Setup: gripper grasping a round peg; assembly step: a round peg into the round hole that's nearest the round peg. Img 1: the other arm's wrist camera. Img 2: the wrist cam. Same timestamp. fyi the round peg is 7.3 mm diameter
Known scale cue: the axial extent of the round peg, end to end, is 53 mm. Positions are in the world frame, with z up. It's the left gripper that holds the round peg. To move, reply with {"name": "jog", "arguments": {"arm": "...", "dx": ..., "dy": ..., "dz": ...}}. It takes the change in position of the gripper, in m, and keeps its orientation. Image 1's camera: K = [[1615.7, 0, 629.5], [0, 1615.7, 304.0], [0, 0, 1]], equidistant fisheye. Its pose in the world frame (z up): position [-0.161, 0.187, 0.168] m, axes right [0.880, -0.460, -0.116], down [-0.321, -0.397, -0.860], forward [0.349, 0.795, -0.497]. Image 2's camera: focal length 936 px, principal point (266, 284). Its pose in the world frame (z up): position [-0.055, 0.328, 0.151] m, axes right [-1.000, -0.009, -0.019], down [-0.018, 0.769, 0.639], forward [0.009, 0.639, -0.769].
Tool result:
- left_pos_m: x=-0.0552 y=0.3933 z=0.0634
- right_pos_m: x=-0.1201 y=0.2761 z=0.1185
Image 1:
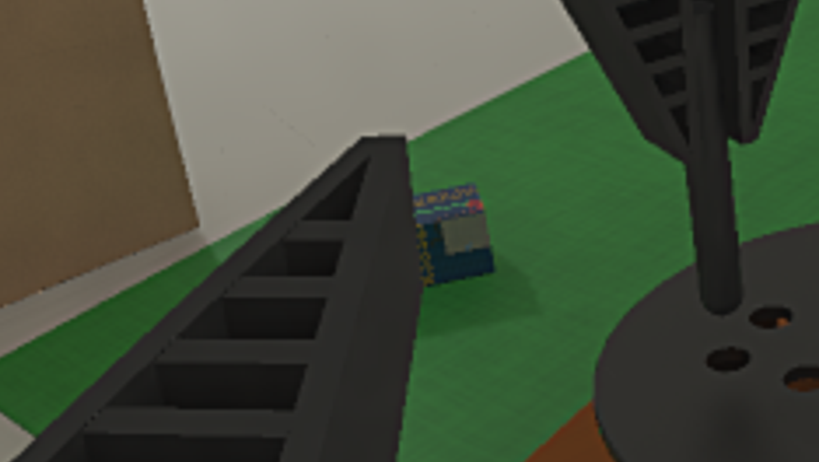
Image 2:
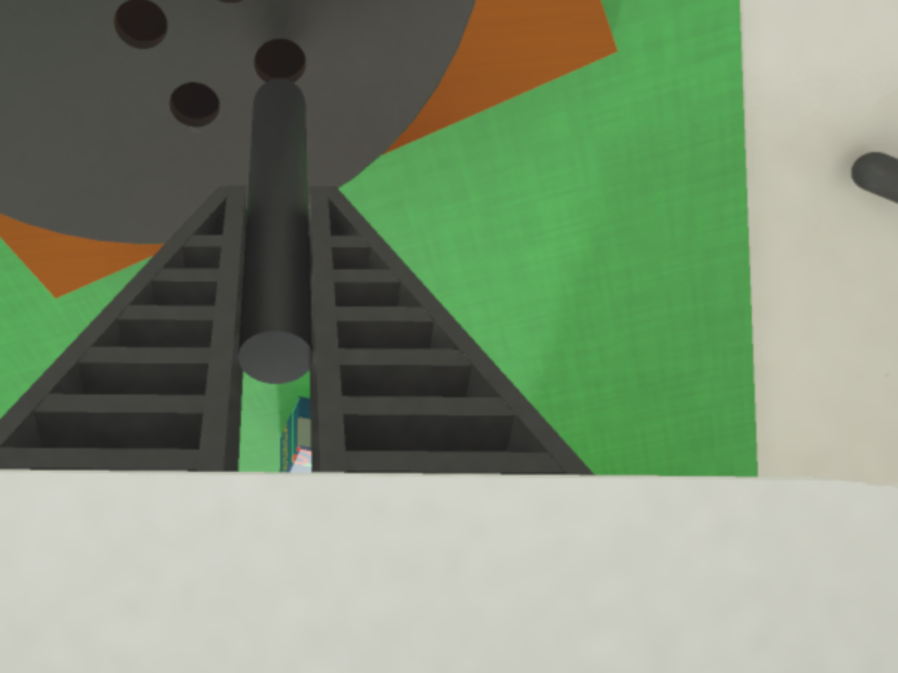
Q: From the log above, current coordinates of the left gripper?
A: x=-0.0552 y=0.3933 z=0.0634
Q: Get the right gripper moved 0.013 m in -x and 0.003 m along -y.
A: {"name": "jog", "arguments": {"arm": "right", "dx": -0.0130, "dy": -0.0030, "dz": 0.0000}}
